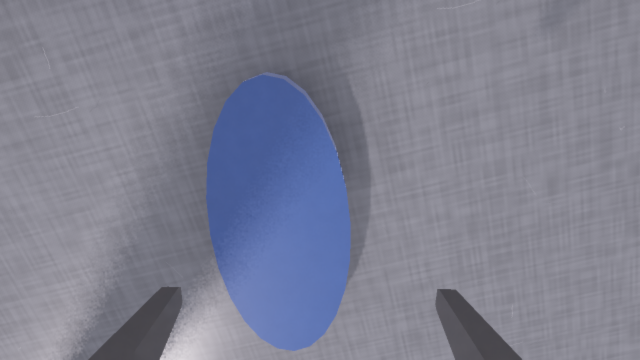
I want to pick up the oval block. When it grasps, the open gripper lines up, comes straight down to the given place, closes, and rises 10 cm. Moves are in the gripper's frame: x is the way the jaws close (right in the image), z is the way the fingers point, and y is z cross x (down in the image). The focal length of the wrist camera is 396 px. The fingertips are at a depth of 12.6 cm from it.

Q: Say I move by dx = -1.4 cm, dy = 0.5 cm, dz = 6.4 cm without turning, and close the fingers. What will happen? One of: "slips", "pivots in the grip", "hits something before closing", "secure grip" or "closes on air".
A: secure grip

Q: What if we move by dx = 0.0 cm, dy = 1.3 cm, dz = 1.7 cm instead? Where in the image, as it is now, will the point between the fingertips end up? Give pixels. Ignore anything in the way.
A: (309, 298)

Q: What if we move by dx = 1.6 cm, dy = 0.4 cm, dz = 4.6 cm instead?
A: (348, 239)

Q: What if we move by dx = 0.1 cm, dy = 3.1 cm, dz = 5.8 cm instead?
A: (311, 277)

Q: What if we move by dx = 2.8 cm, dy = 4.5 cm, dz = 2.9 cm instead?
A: (374, 344)
